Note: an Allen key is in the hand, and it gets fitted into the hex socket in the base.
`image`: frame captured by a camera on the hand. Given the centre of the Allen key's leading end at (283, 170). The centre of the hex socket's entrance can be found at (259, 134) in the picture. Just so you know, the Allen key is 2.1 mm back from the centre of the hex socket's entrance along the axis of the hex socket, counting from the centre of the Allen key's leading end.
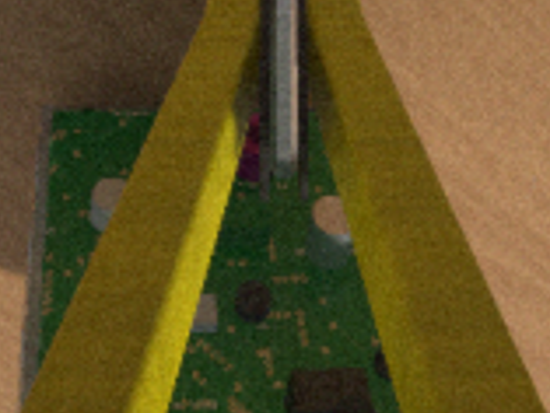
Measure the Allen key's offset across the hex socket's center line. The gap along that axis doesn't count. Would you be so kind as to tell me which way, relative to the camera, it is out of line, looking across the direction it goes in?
Toward the camera
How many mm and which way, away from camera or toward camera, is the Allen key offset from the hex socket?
8.0 mm toward the camera.
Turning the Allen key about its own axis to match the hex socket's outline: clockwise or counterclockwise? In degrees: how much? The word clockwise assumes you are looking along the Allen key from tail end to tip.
Unclear from this view: probably between 17 degrees clockwise and 24 degrees counterclockwise. A closer look or another angle would help.
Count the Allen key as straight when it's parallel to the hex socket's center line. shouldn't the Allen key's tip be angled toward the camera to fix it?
yes
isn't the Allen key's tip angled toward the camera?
no
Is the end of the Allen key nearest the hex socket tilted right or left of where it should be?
right
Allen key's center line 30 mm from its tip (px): (283, 23)
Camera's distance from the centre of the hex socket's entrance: 20.3 cm
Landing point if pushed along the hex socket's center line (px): (281, 179)
